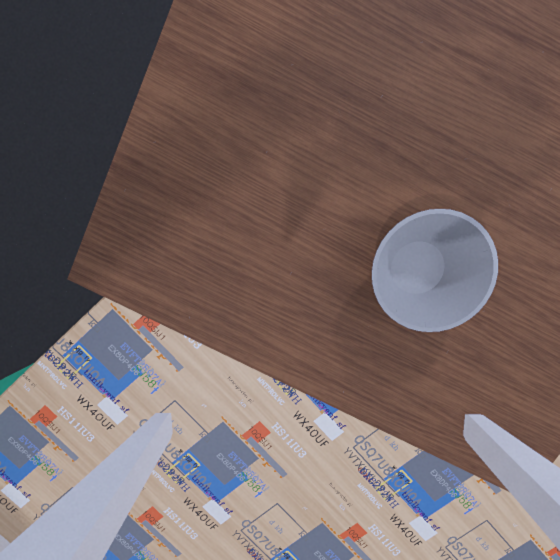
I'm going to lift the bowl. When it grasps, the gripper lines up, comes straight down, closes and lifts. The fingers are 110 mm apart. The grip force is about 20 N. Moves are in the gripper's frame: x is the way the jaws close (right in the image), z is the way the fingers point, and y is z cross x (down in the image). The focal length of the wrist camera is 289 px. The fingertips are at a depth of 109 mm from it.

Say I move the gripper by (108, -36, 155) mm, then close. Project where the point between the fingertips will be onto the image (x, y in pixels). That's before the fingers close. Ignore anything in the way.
(422, 271)

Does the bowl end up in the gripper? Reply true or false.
true

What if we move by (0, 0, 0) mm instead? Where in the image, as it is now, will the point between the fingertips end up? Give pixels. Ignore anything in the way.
(315, 424)

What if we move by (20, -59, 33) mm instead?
(354, 259)

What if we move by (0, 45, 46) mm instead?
(307, 443)

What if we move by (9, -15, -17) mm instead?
(350, 415)
